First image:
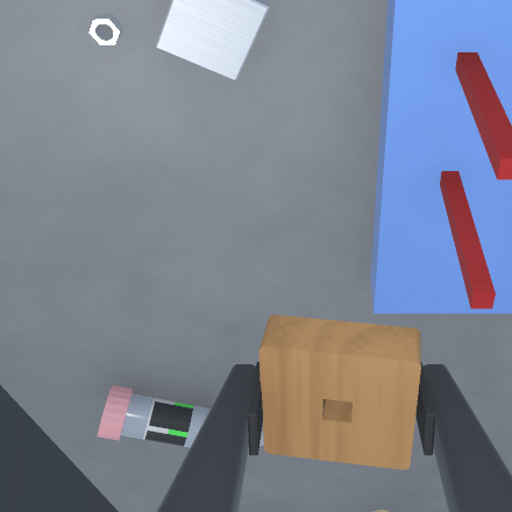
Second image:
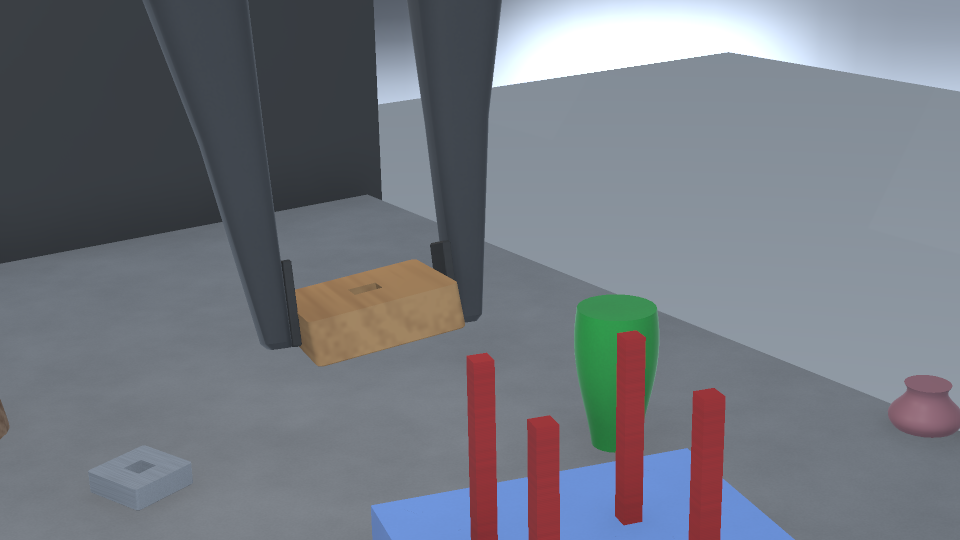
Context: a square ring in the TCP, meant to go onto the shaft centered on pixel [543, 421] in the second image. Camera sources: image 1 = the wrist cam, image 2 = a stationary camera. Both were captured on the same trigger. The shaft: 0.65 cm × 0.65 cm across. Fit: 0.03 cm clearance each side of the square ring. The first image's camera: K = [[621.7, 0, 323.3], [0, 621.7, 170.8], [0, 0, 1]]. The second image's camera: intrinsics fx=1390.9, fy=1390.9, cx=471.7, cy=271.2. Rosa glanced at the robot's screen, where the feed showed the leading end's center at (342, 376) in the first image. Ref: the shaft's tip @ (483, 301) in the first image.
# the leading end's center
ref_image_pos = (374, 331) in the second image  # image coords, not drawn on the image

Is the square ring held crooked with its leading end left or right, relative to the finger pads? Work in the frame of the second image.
right
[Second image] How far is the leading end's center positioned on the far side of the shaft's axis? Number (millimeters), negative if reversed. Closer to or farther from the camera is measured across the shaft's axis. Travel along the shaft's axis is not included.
-9
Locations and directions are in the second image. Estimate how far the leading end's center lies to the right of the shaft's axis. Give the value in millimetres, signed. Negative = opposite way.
-42
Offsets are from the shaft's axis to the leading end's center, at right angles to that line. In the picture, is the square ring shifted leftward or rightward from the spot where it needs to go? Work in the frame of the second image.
It's shifted leftward.
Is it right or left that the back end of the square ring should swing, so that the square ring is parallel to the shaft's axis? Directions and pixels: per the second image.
right
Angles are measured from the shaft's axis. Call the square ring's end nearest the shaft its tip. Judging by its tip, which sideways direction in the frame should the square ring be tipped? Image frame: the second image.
Left
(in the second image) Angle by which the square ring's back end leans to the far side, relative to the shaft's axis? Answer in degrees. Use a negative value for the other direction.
+4.7
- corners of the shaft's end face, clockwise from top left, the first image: (473, 294), (495, 294), (492, 308), (470, 308)
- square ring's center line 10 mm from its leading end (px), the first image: (337, 407)
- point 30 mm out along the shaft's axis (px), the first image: (507, 388)
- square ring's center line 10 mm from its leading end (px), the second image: (366, 293)
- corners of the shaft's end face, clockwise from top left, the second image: (527, 418), (550, 415), (559, 424), (536, 428)
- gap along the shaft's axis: 30 mm
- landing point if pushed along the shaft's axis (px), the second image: (379, 440)
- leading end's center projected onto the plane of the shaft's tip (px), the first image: (339, 290)
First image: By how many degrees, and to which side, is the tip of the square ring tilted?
5.9° to the right
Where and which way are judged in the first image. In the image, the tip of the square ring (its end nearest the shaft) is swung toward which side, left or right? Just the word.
right
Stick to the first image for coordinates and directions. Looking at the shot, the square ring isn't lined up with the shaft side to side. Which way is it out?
Left
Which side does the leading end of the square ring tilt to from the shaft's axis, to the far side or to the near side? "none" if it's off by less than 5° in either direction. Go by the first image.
far side
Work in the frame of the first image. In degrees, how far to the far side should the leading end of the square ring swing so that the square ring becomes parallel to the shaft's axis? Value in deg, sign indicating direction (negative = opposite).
-8.6
